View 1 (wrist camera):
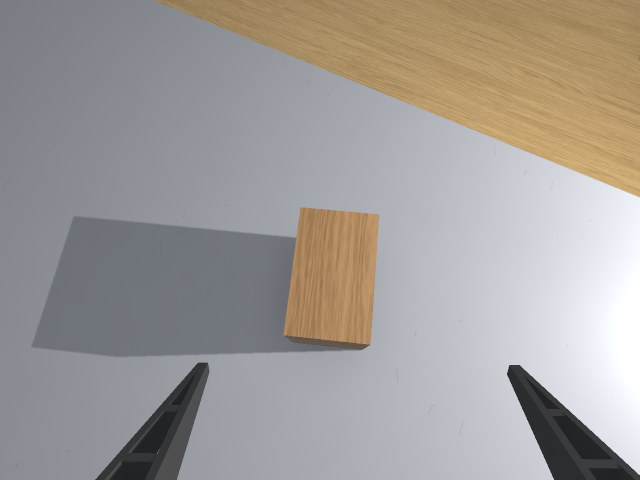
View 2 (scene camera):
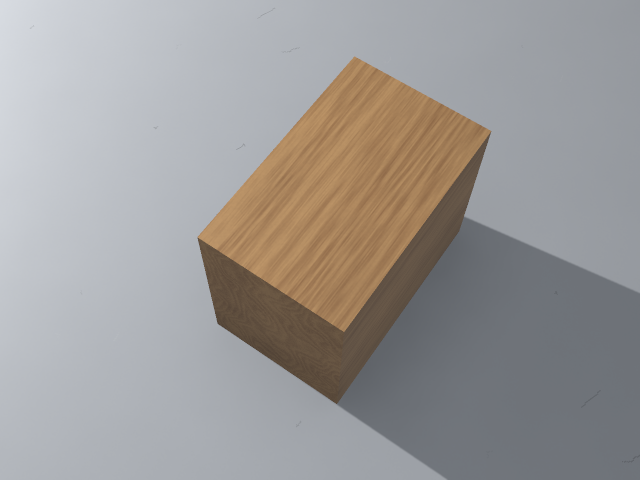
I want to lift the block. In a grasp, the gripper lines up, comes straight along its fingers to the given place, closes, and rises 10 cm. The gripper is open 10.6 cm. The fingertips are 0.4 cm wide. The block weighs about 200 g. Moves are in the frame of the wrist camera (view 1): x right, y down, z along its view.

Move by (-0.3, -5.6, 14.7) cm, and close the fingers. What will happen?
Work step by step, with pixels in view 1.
Open fingertips: (261, 225) and (407, 225)
Their height above the table: 5.6 cm
Way in: clear.
The fingers overlap it by 2.2 cm from their tips.
Width at the pads: 5.6 cm
Once gripped, the pads press on it about 5° from head-on.
Weight: about 200 g
Center of mass: (332, 283)
The pads can hold that.
Answer: It's held firmly, and lifts cleanly.

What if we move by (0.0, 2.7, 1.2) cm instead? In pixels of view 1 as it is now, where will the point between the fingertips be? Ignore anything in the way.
(354, 429)

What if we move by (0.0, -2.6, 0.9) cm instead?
(354, 292)

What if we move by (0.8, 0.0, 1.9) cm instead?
(371, 353)

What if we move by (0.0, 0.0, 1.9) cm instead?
(352, 353)

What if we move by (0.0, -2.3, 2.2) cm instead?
(352, 293)

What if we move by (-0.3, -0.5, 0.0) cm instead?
(349, 353)

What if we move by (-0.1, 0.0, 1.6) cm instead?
(350, 354)
